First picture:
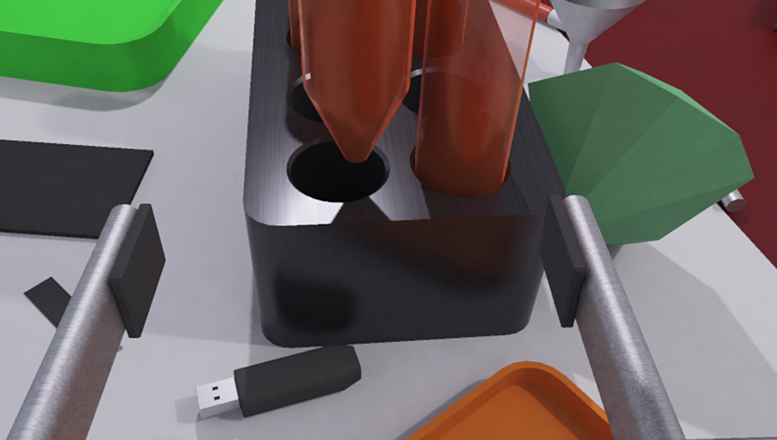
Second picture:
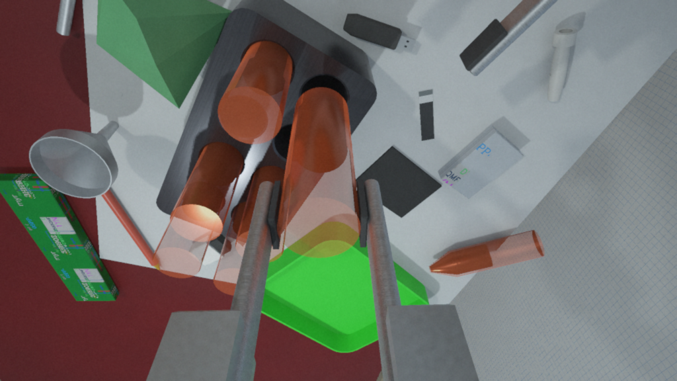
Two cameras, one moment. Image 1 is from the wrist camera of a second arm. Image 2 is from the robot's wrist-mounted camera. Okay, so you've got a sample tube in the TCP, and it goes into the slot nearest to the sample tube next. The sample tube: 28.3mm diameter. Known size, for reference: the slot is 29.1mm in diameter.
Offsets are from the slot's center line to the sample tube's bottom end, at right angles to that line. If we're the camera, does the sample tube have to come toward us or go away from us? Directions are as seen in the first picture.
away from us

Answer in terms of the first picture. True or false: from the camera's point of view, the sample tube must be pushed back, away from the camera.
True
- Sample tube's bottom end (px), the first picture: x=356, y=154
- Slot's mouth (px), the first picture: x=338, y=167
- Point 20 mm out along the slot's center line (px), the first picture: x=337, y=113
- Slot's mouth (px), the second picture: x=324, y=98
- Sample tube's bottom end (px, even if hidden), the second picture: x=322, y=93
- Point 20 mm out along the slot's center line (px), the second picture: x=324, y=113
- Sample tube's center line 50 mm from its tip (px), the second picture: x=321, y=136
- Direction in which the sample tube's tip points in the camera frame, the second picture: [-0.03, -0.62, 0.79]
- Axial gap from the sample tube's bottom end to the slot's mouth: 9.8 mm
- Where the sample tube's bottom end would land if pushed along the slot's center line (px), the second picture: x=322, y=86
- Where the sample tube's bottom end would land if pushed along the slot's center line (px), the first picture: x=355, y=180
